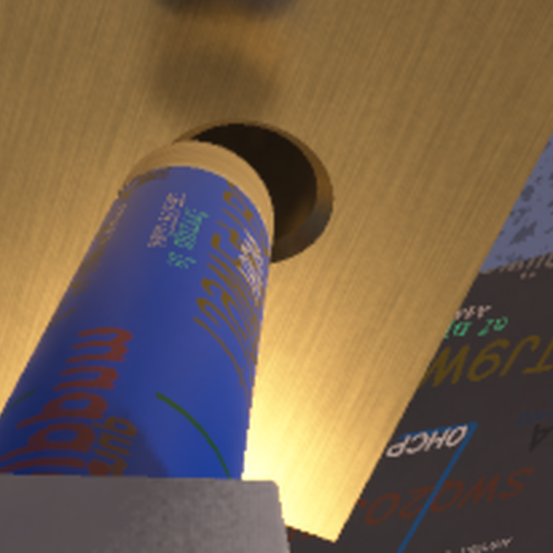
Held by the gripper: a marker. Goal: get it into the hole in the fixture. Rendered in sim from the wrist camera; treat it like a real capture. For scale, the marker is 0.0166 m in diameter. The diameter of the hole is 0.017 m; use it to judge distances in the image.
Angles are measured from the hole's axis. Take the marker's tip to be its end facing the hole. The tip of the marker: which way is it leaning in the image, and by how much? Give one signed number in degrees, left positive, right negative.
-2°
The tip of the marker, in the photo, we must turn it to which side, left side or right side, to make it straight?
left
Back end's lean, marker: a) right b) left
b
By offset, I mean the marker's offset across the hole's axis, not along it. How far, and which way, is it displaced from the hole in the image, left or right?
4.8 mm left
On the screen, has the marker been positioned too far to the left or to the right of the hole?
It has been positioned too far to the left.
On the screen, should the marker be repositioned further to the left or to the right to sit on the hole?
It should be repositioned further to the right.
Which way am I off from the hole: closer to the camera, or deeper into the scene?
Closer to the camera.
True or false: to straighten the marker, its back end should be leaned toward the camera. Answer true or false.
false
